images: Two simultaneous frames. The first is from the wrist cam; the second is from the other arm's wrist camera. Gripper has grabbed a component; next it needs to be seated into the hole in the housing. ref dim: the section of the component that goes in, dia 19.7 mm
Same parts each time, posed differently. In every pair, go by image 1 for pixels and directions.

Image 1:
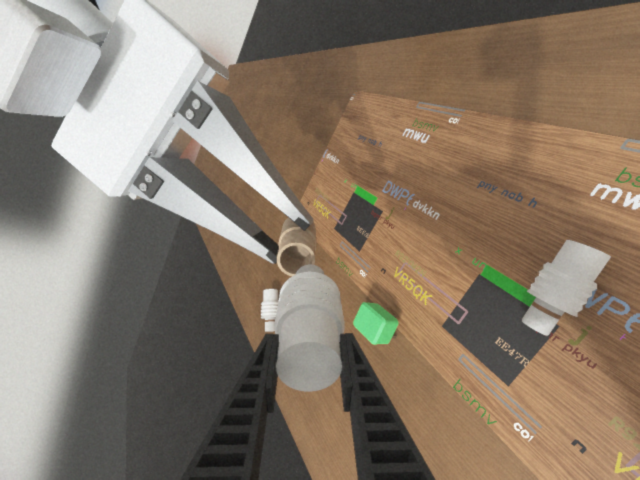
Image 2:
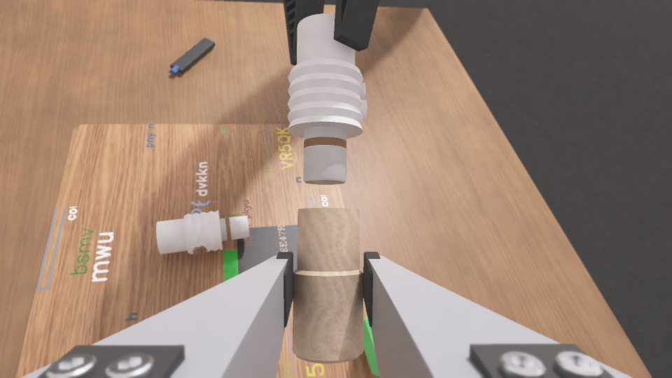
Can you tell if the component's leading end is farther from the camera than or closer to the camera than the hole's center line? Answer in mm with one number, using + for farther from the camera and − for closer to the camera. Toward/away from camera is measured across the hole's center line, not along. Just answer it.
+5.3
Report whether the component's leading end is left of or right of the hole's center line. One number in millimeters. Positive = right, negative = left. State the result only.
+10.1
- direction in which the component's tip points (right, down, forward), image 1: [-0.03, -0.37, 0.93]

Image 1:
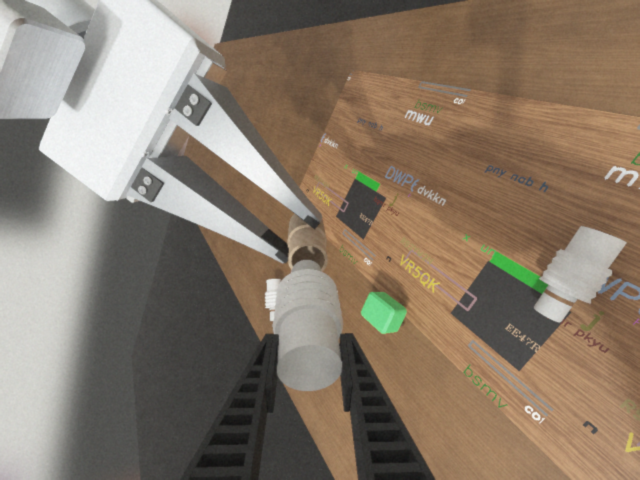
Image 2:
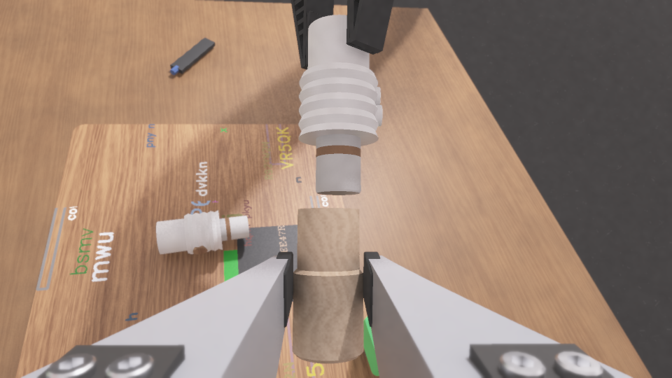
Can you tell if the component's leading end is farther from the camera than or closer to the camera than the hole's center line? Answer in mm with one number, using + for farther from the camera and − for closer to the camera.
+4.3
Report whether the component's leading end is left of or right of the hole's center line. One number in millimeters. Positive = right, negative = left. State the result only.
-1.4
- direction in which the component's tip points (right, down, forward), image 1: [-0.06, -0.43, 0.90]
